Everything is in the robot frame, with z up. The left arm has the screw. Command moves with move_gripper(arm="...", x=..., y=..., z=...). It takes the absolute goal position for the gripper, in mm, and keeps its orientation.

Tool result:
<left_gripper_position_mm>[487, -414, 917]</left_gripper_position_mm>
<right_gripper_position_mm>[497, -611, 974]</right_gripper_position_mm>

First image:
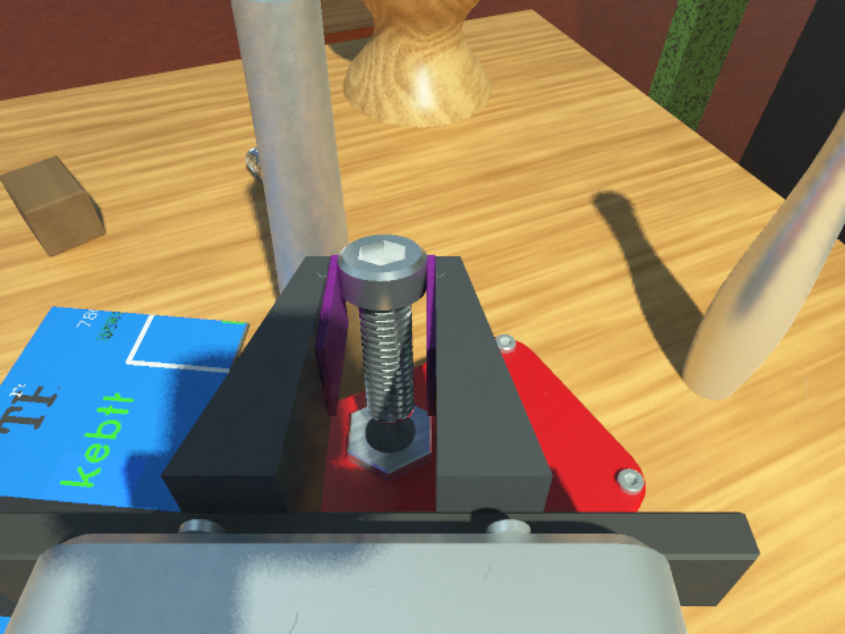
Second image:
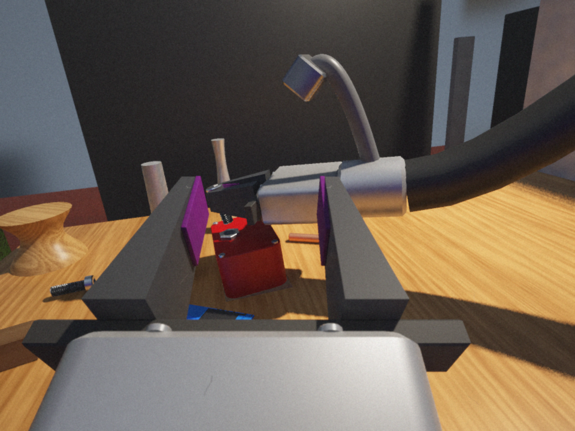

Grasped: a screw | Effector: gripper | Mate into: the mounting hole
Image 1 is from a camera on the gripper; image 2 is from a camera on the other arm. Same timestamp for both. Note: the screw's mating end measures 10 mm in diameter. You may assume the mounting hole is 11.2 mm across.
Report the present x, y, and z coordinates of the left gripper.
[487, -414, 917]
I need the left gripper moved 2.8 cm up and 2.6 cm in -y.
move_gripper(arm="left", x=487, y=-440, z=945)
